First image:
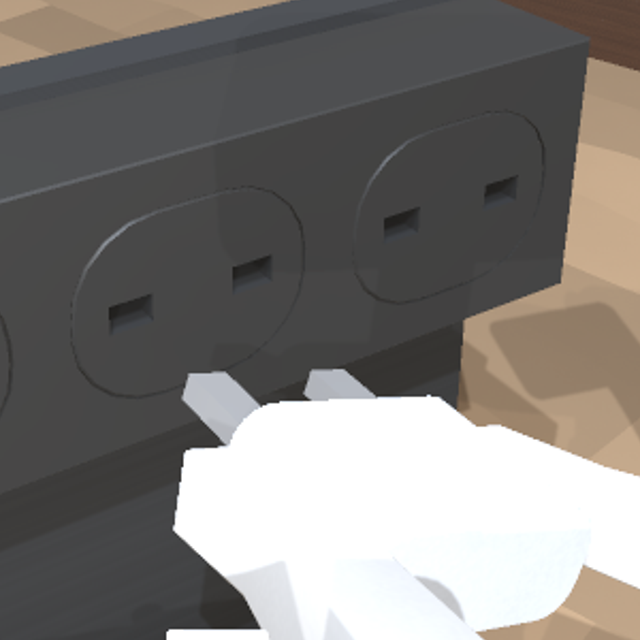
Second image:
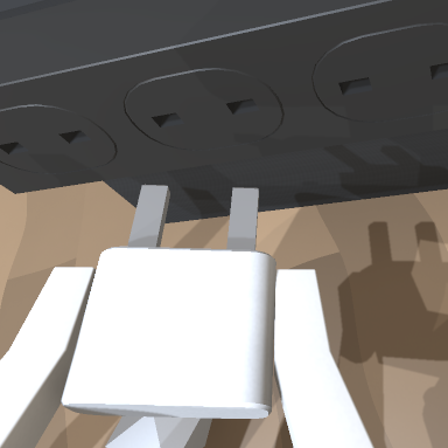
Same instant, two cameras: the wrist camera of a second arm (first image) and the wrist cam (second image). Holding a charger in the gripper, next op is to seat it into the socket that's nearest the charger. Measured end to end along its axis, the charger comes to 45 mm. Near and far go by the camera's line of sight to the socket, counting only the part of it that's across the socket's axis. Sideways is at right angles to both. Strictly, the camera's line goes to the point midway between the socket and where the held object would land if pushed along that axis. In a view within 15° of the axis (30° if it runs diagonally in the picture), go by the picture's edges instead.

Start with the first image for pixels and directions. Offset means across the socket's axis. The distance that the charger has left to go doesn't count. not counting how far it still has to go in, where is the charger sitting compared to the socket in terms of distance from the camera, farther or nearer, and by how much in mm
farther, 3.4 mm
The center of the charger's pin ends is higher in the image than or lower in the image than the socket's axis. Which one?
Lower
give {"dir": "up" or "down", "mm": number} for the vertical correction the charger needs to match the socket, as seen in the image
{"dir": "up", "mm": 2.1}
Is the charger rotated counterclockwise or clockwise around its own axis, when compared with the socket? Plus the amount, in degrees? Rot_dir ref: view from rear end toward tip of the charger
Clockwise, 20°
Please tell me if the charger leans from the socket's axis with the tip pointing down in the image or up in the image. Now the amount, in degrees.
Down, 1°
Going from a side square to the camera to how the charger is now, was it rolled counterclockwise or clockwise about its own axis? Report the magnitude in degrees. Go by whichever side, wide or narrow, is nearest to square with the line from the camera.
Counterclockwise, 34°
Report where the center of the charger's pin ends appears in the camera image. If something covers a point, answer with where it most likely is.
(263, 381)
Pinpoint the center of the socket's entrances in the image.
(193, 294)
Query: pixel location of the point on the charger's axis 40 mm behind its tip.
(448, 553)
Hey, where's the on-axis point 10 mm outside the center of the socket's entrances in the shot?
(225, 325)
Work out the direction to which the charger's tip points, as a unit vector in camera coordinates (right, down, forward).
[-0.47, -0.35, 0.81]
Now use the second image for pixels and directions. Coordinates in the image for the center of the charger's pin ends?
(201, 189)
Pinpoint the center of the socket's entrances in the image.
(204, 113)
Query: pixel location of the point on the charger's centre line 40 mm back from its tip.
(173, 378)
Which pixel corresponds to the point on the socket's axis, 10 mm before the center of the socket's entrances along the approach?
(199, 145)
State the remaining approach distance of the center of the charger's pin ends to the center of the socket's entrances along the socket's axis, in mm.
20.1 mm
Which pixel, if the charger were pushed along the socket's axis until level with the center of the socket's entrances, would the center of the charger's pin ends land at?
(211, 121)
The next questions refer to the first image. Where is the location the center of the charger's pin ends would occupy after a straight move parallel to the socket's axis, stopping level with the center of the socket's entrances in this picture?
(195, 314)
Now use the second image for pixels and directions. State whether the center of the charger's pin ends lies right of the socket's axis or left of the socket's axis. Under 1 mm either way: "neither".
Right
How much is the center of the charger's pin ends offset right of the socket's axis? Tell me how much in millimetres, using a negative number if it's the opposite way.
2.2
